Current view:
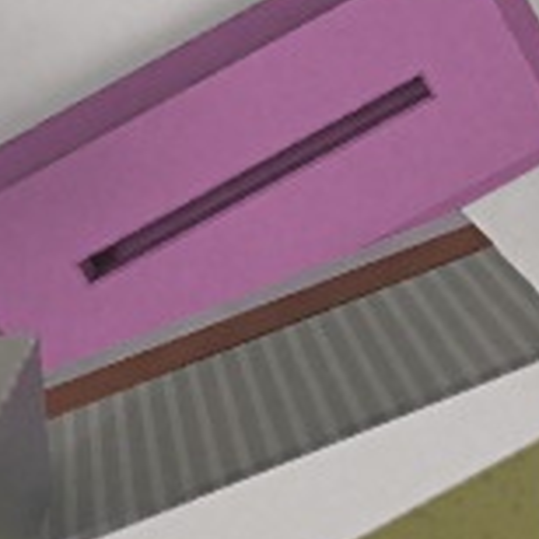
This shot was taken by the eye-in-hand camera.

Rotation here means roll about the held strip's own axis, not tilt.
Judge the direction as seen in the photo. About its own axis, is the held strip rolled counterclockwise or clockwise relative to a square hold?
Counterclockwise
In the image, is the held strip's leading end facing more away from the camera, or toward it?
Away
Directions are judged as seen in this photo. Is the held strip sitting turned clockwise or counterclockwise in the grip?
Counterclockwise
